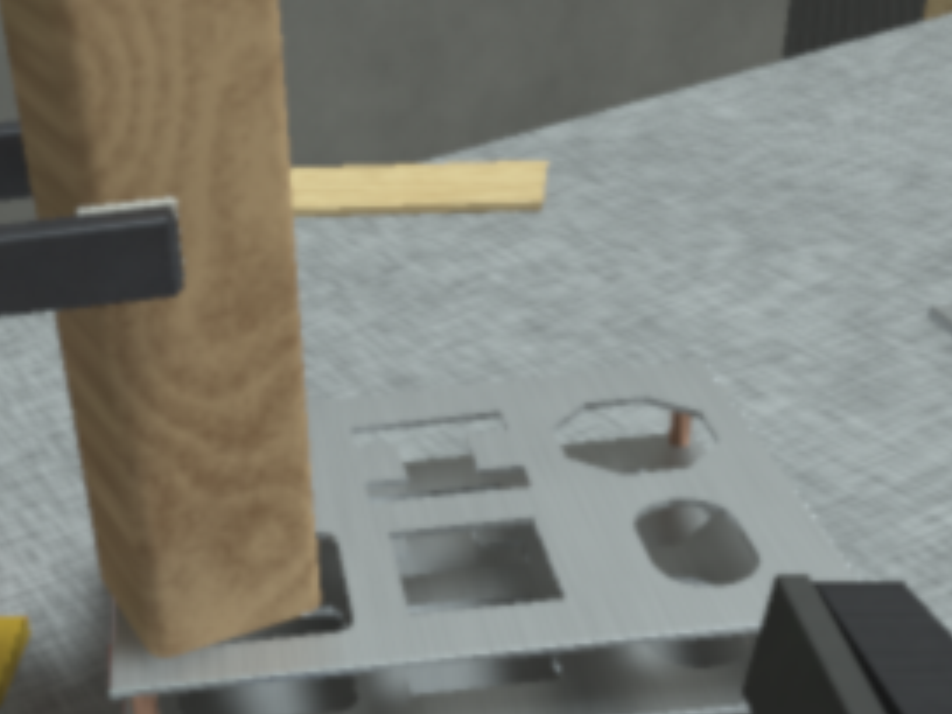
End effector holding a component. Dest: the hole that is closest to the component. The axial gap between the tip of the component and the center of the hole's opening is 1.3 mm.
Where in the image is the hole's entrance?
(255, 587)

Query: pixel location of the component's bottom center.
(207, 588)

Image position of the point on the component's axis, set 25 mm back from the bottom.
(193, 480)

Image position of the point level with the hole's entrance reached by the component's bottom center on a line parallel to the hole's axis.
(208, 593)

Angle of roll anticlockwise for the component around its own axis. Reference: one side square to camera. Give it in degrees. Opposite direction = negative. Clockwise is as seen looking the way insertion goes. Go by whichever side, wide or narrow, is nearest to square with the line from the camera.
18.1

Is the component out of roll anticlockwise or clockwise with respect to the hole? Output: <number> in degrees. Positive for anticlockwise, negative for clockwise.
20.1

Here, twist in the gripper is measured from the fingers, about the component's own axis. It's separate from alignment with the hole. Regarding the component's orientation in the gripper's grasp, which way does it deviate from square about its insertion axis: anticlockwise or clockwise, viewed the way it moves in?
Anticlockwise

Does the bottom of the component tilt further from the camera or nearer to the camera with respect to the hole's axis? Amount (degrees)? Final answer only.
0.0°

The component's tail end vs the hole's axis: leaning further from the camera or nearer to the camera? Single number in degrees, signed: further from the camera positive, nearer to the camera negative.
0.0

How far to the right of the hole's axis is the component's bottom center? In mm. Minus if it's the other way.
-9.7

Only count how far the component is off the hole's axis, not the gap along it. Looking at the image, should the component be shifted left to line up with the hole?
No
